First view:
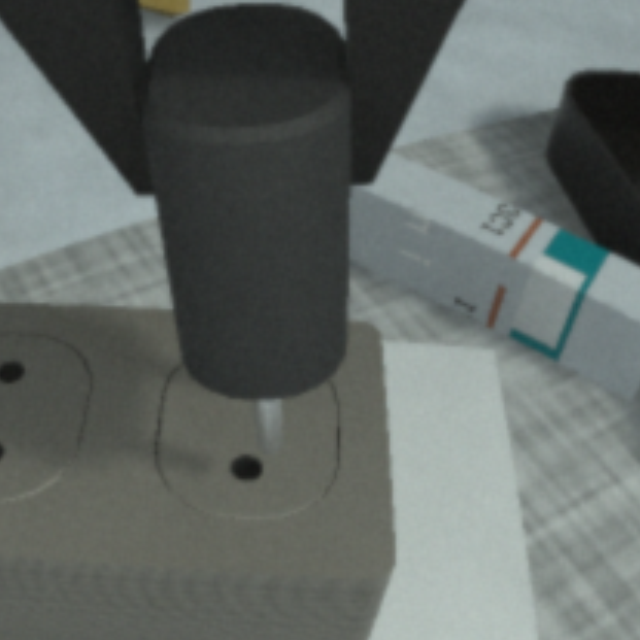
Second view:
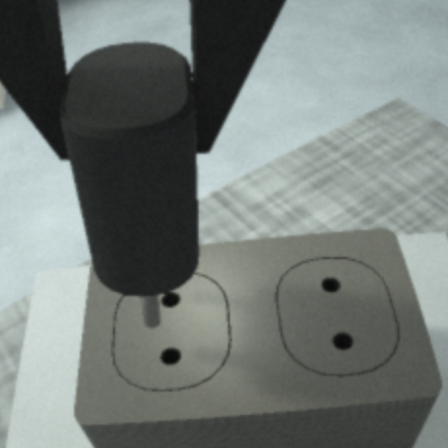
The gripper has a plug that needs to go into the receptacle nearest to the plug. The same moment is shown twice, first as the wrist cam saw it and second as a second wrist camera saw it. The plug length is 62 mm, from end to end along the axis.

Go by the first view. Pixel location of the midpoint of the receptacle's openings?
(248, 424)
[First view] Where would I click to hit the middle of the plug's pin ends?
(270, 400)
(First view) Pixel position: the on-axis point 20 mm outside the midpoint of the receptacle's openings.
(254, 345)
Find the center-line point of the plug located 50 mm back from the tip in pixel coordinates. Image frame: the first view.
(251, 141)
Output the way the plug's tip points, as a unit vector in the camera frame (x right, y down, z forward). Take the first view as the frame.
[0.06, 0.60, 0.80]
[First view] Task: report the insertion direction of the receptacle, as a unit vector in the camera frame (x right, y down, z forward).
[-0.05, 0.59, 0.80]
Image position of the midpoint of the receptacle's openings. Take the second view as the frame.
(170, 327)
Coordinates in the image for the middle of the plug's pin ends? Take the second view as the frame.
(152, 292)
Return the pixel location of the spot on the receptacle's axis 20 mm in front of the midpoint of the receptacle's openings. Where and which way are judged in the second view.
(158, 278)
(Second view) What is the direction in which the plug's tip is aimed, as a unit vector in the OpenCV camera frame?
[0.10, 0.58, 0.81]
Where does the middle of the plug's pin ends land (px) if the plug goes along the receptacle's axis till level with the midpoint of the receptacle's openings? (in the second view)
(159, 317)
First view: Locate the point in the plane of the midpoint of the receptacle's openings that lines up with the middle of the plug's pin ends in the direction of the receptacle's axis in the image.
(266, 441)
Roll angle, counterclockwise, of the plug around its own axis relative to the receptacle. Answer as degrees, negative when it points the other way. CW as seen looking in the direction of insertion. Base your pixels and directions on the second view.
1
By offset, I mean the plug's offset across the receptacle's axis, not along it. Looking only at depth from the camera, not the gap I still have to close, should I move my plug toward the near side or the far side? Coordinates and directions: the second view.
Toward the near side.
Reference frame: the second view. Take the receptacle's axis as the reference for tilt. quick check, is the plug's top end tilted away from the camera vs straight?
no
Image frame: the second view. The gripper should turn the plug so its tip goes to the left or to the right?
So the tip goes to the right.
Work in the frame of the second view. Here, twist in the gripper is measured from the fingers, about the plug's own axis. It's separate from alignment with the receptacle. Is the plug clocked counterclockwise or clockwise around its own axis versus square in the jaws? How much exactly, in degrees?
0 degrees
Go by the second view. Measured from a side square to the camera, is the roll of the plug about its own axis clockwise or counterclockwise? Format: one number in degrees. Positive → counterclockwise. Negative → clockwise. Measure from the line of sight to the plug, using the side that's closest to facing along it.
-5
